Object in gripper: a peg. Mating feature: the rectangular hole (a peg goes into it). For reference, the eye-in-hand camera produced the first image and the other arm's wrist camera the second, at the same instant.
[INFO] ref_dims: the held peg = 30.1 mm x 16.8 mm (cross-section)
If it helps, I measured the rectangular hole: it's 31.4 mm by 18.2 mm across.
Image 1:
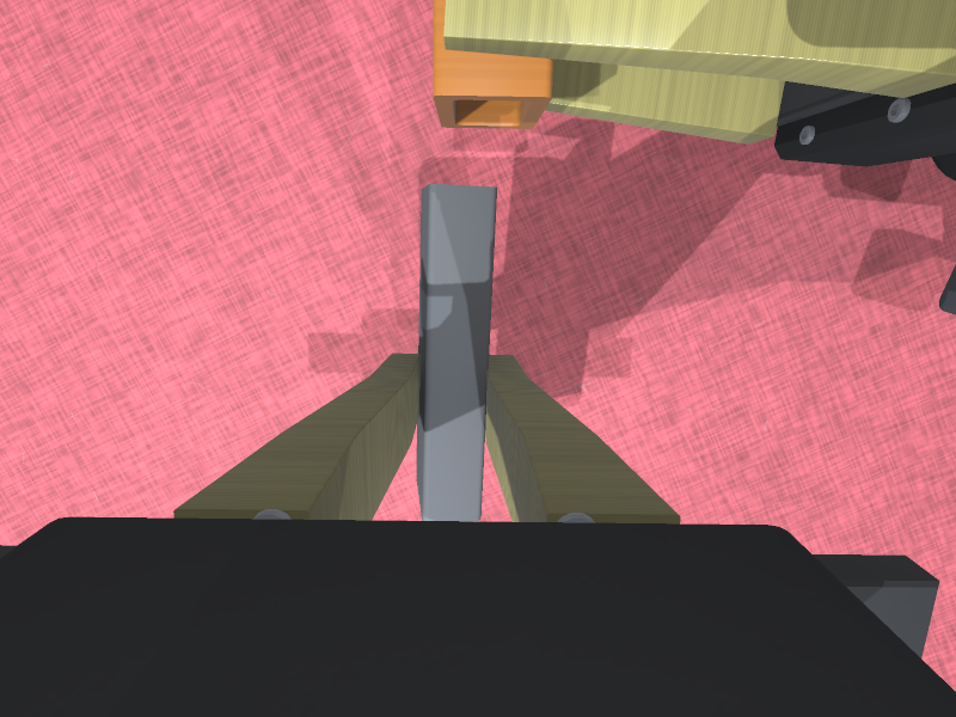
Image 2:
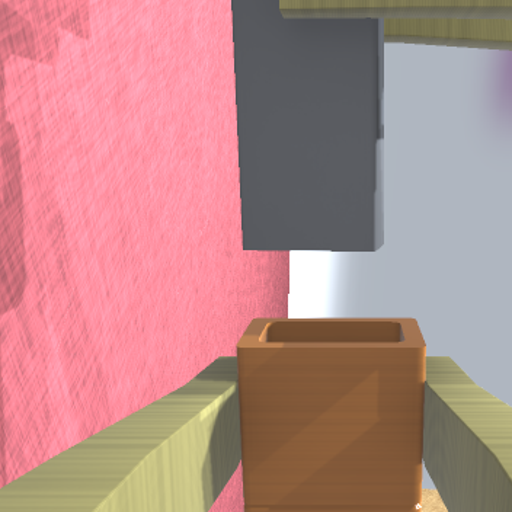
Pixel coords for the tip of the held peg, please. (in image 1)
[456, 188]
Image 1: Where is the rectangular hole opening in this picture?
[489, 114]
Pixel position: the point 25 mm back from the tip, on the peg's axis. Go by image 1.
[453, 282]
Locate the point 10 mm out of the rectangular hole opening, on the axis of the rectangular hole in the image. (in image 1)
[488, 156]
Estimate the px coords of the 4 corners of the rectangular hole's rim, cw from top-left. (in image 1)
[451, 99], [532, 101], [519, 126], [455, 125]
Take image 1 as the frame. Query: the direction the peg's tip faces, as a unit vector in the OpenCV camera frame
[0.04, -0.97, -0.23]
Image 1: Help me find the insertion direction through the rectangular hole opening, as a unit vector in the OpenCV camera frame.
[0.01, -0.97, -0.22]
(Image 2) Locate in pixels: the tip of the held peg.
[315, 246]
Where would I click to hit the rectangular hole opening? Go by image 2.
[332, 331]
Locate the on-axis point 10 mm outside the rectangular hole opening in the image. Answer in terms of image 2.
[332, 287]
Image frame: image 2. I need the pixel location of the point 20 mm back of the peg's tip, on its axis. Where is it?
[313, 157]
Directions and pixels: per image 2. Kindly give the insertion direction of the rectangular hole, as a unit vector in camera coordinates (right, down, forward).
[0.00, 0.97, 0.25]
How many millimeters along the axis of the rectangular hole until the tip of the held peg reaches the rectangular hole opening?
17.9 mm
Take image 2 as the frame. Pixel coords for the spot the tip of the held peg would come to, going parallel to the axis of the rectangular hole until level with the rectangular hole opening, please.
[316, 322]
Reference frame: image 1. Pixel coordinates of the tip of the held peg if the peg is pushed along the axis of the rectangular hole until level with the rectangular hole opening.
[456, 117]
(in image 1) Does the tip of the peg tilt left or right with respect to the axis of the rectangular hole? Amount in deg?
1° right
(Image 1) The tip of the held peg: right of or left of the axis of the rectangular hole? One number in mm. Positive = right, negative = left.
-8.4
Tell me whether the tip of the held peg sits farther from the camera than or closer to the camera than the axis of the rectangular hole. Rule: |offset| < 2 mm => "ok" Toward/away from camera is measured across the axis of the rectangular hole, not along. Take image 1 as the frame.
Farther
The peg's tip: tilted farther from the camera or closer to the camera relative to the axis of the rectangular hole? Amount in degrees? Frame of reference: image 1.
0°
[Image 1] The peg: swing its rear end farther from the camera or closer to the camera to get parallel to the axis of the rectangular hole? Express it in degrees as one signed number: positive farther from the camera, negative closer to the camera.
0
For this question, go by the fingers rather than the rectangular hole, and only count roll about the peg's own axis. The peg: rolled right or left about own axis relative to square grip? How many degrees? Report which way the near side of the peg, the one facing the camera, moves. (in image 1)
9° right
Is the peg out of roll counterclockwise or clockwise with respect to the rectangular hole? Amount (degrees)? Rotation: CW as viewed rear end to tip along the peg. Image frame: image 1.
9° clockwise
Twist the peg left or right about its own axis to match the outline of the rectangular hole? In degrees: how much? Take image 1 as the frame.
9° left
